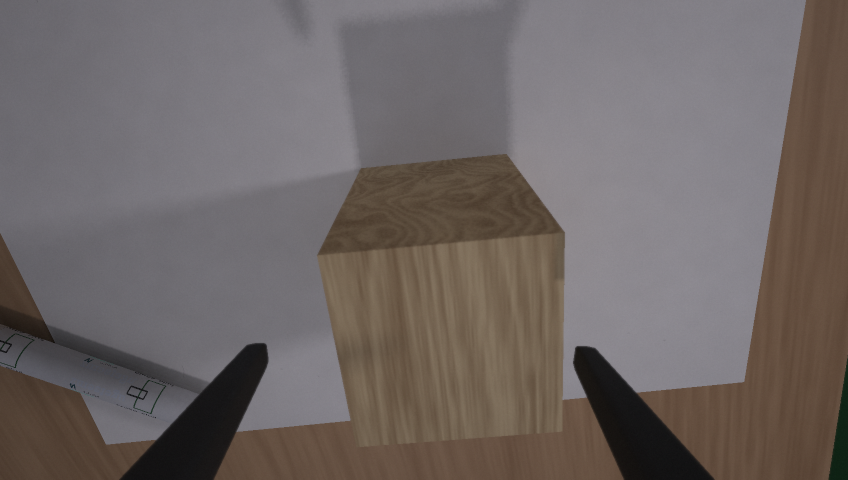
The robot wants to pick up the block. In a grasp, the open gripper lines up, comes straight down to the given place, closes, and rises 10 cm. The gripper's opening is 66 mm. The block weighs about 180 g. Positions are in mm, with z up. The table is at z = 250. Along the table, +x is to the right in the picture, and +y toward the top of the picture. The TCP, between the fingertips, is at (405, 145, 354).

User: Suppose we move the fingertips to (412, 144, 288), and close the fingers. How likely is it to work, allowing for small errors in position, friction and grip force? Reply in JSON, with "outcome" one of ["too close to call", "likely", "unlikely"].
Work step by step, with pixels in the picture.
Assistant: Open fingertips: (344, 239) and (536, 240)
Their height above the table: 38 mm
Way in: clear.
The fingers overlap it by 48 mm from their tips.
Width at the pads: 59 mm
Once gripped, the pads press on it about 5° from head-on.
Weight: about 180 g
Center of mass: (443, 276), 11 mm horizontally from the middle of where it's gripped
The pads can hold that.
Answer: {"outcome": "likely"}

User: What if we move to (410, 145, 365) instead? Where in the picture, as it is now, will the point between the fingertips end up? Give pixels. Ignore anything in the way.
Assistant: (445, 388)

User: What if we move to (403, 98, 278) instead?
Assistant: (415, 339)
